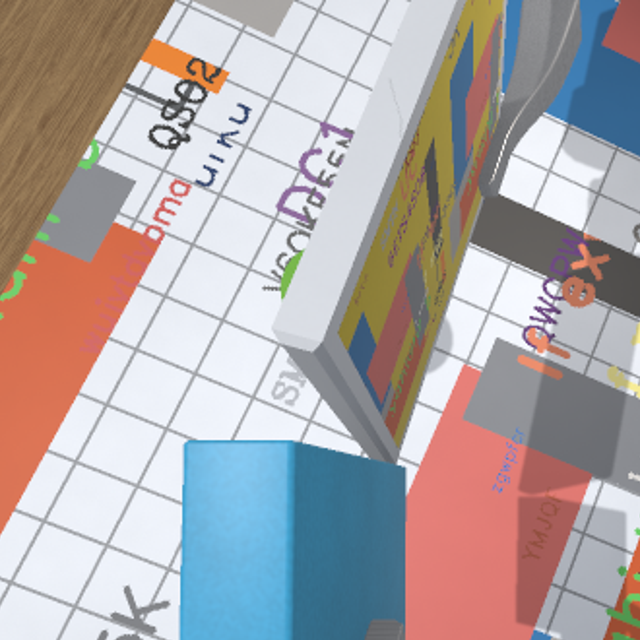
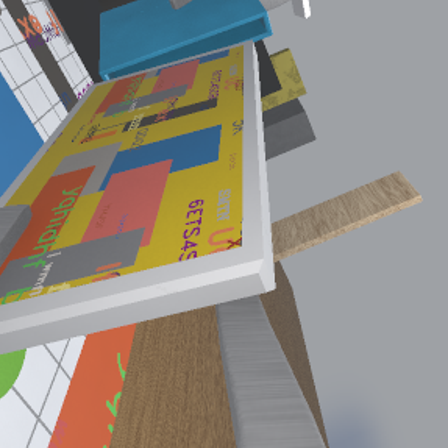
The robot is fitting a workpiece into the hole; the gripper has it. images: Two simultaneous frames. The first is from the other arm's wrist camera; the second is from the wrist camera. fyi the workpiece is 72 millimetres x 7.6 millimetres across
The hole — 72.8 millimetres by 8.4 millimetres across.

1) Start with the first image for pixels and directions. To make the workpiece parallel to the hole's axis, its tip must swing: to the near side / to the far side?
far side

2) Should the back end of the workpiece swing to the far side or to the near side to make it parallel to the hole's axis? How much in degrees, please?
7° to the near side

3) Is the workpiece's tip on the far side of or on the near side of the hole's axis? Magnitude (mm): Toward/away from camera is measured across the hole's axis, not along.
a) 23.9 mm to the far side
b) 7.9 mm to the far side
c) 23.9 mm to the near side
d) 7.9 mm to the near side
b

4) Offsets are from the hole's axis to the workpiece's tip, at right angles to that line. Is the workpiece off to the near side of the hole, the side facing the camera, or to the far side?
far

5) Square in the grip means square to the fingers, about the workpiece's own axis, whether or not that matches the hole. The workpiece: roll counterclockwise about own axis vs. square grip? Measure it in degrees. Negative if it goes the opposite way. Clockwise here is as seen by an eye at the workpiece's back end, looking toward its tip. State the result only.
+15

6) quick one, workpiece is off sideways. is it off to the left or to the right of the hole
to the right

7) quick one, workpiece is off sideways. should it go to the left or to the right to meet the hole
to the left

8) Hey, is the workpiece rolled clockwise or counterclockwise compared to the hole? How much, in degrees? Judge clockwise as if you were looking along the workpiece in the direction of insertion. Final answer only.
1° counterclockwise
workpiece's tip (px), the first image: (351, 424)
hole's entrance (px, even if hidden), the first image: (338, 458)
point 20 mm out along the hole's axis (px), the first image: (339, 356)
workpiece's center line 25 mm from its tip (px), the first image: (388, 322)
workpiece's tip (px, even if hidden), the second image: (174, 69)
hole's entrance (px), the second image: (190, 53)
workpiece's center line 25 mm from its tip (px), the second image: (163, 95)
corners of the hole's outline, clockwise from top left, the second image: (106, 75), (263, 17), (267, 32), (115, 89)
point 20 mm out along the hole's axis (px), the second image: (198, 79)
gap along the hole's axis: 7.7 mm
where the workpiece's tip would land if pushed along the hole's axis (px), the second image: (172, 59)
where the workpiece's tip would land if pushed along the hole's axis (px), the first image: (351, 460)
